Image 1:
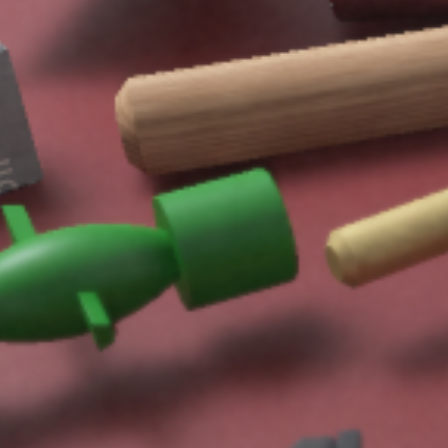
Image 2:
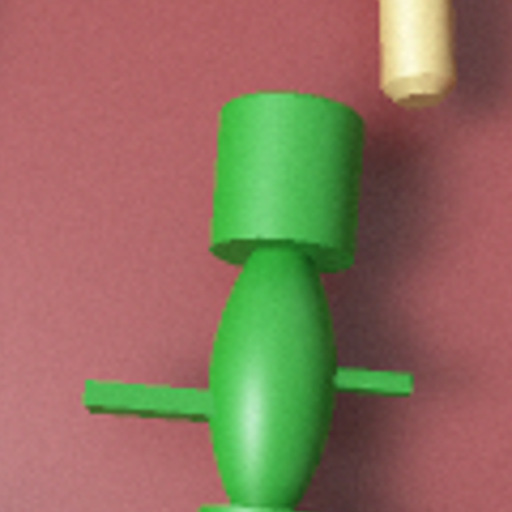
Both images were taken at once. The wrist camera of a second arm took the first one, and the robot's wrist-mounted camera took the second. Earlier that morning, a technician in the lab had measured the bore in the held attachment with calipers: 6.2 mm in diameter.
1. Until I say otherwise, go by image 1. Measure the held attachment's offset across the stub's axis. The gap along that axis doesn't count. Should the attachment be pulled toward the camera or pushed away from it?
pulled
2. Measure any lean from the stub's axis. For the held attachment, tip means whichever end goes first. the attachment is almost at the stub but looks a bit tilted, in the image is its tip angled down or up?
its tip is angled down.
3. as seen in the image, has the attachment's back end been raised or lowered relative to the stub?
it's been raised.
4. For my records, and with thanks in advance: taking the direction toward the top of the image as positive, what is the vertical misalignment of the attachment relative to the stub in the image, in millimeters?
+5.3 mm
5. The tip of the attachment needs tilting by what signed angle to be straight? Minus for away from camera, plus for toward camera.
-6°
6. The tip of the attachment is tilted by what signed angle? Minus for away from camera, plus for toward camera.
+6°
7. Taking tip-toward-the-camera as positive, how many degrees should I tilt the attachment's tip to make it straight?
-6 degrees
